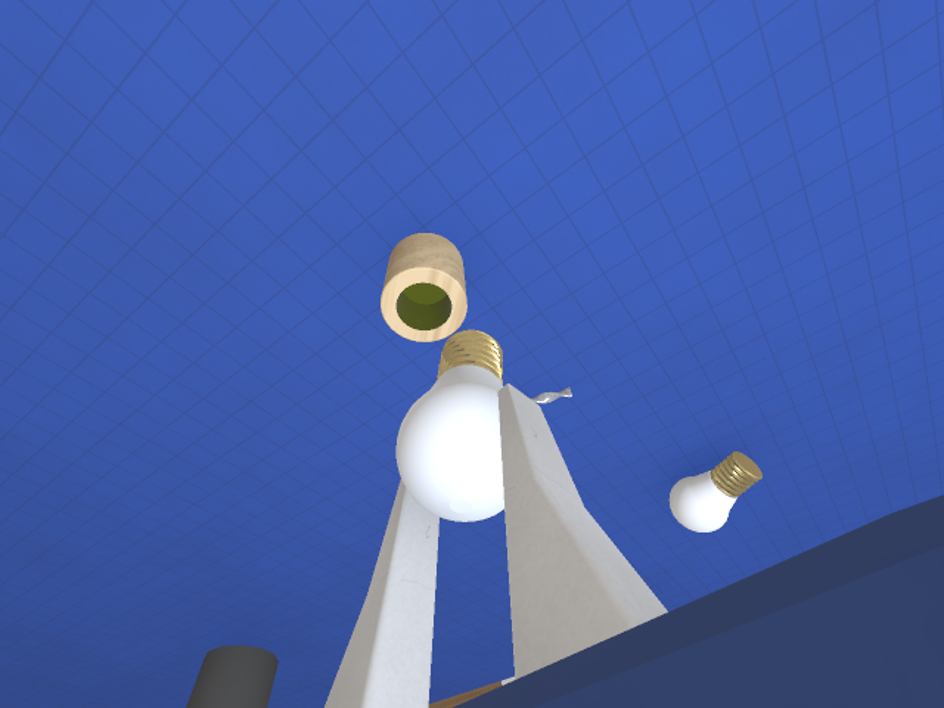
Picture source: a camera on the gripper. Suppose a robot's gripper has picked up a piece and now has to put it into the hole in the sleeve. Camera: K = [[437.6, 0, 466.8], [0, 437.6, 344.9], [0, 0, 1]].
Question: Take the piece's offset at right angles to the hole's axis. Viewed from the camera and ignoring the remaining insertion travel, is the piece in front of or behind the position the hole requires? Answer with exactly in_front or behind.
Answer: behind

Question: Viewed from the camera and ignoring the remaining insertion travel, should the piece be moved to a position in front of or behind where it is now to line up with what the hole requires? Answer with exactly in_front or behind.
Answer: in_front

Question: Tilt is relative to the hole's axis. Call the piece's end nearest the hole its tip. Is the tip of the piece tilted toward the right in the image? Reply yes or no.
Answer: yes

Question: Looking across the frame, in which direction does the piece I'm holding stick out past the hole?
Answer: To the right.

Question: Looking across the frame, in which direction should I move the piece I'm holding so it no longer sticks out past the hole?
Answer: To the left.

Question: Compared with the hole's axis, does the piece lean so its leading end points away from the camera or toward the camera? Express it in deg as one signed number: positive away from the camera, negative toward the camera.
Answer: 3

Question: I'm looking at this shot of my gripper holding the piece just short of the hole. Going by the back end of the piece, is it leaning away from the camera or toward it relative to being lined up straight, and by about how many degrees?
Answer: Toward the camera, 3°
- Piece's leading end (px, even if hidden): (471, 354)
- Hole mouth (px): (424, 307)
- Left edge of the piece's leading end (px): (444, 353)
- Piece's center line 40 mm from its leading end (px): (463, 466)
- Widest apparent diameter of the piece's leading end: 55 px
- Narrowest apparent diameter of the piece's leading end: 45 px
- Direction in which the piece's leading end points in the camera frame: [0.05, -0.55, 0.84]
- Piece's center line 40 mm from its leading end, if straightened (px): (483, 472)
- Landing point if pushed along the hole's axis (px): (467, 309)
